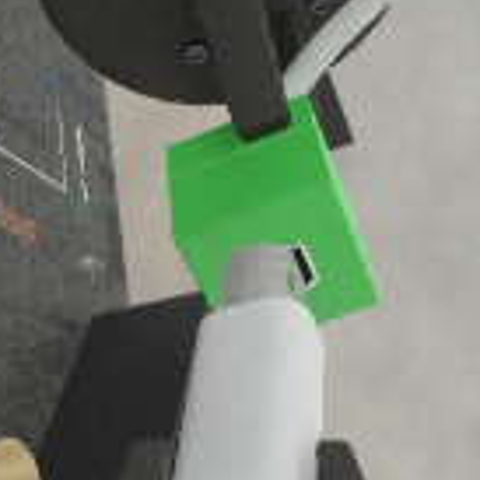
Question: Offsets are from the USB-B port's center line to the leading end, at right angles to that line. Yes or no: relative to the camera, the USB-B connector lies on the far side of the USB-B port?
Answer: No

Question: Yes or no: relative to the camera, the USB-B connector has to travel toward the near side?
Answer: No

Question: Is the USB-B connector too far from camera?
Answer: No

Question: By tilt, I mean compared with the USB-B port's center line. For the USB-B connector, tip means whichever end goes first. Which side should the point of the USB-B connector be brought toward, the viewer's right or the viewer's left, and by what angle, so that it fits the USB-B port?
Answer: The viewer's left, 10.1°

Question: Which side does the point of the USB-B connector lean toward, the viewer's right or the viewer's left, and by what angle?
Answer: The viewer's right, 10.1°

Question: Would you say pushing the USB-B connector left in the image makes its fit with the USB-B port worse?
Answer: Yes

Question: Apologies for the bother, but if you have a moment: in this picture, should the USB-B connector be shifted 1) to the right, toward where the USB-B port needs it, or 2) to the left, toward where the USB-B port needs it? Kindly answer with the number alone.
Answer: 1

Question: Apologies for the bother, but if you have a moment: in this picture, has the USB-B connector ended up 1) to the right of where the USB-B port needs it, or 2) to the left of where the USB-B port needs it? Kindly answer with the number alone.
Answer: 2

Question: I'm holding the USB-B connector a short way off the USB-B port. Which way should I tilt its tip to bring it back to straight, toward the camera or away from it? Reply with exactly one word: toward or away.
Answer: toward
